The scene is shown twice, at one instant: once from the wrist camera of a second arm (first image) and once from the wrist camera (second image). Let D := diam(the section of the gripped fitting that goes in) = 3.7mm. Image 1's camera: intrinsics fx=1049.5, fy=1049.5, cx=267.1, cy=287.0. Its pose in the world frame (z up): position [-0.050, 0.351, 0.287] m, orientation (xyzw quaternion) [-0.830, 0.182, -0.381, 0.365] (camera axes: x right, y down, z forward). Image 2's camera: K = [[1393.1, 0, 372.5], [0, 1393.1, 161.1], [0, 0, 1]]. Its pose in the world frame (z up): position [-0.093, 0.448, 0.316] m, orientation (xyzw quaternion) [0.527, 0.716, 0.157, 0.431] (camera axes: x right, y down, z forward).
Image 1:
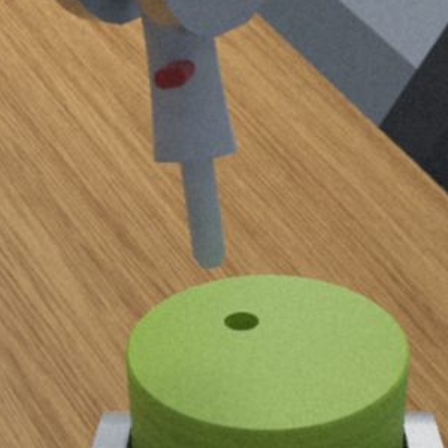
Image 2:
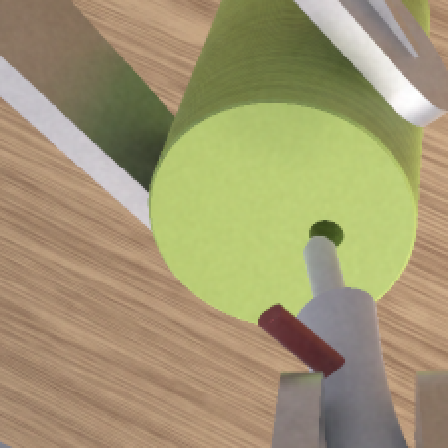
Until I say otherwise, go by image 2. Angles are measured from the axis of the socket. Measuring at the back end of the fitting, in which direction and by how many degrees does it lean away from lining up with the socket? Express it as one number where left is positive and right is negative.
-15°
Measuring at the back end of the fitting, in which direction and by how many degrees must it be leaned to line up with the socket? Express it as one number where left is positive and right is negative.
+15°
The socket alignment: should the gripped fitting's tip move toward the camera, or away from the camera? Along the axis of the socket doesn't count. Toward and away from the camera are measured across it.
Away
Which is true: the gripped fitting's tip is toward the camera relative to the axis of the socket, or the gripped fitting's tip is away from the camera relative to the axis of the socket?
Toward
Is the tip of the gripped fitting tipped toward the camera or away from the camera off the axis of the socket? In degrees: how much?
Toward, 5°
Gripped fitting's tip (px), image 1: [210, 266]
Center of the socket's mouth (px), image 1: [241, 321]
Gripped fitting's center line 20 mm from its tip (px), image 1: [185, 82]
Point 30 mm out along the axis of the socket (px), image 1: [238, 75]
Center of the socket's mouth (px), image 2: [326, 235]
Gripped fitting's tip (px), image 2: [318, 243]
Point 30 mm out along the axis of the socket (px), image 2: [299, 396]
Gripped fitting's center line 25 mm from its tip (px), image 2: [356, 406]
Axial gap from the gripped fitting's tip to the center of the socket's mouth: 9.7 mm
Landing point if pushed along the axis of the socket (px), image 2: [325, 198]
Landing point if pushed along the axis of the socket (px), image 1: [213, 340]
